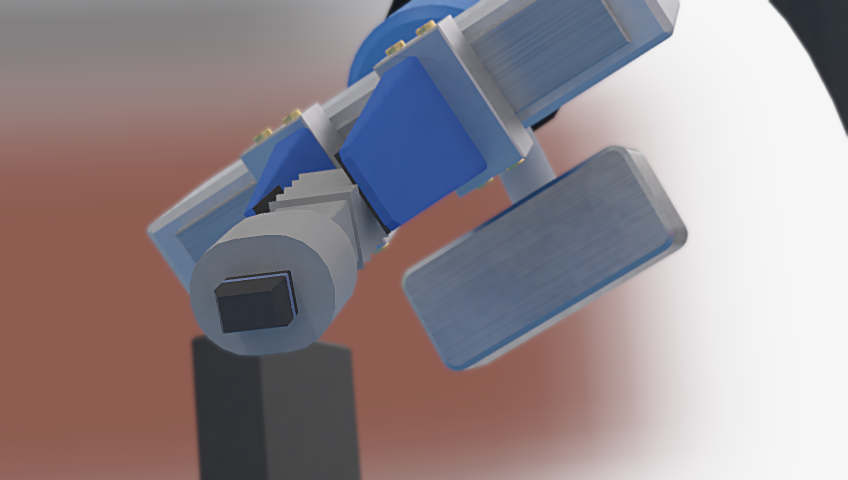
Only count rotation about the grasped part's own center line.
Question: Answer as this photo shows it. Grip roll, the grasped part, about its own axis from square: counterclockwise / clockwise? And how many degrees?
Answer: Clockwise, 24.5°

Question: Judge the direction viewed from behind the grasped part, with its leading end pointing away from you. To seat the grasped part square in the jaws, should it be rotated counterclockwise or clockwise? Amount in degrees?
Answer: Clockwise, 24.5°

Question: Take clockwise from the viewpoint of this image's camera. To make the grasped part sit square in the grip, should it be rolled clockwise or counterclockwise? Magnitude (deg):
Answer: Counterclockwise, 24.5°
